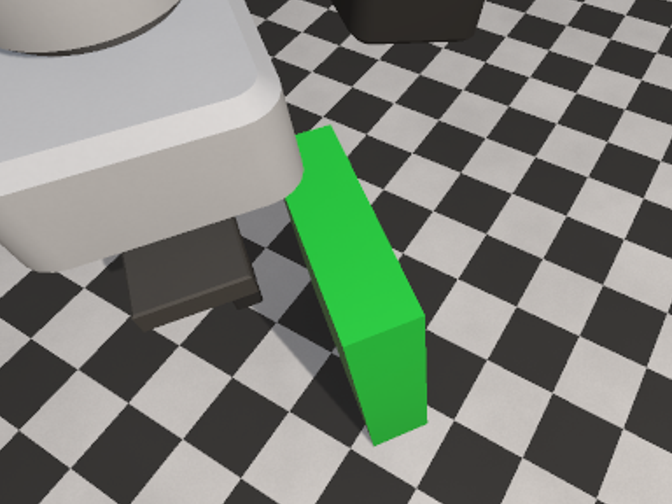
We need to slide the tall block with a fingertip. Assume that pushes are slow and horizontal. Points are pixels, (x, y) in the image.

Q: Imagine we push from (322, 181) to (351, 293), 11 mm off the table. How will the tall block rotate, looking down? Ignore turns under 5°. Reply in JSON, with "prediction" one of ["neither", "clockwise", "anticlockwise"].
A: {"prediction": "neither"}
